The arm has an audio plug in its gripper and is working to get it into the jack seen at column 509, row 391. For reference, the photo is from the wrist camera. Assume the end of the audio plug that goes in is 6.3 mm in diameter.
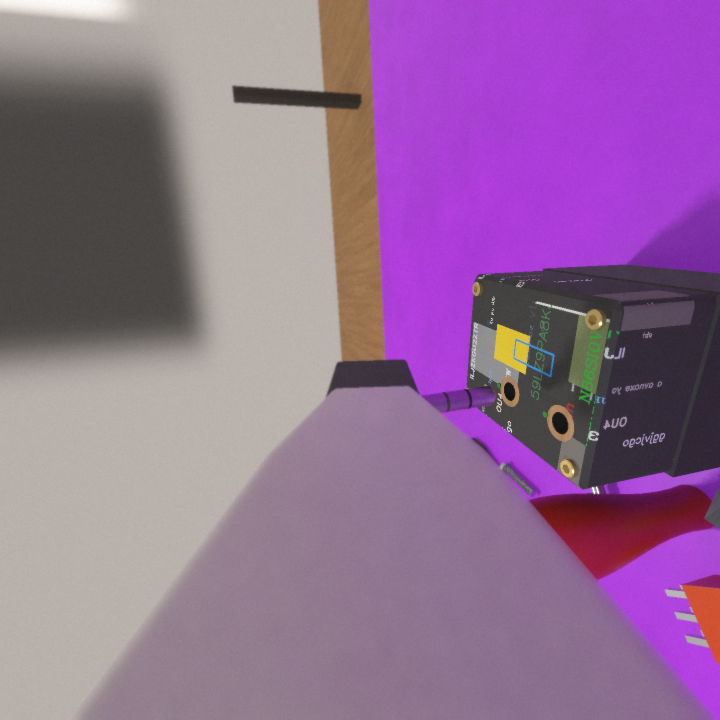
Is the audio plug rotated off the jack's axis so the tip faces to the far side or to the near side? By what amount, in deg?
Near side, 0.4°
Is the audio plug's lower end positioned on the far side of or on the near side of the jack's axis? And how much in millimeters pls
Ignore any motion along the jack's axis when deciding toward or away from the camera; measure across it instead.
Near side, 12.3 mm
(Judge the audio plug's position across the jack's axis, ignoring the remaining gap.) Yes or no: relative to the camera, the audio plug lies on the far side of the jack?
No
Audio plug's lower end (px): [492, 395]
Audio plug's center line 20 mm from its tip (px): [435, 403]
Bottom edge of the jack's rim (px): [511, 400]
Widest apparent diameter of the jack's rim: 19 px
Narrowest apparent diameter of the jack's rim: 11 px
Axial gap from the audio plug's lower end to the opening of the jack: 14.9 mm
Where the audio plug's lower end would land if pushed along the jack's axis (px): [531, 389]
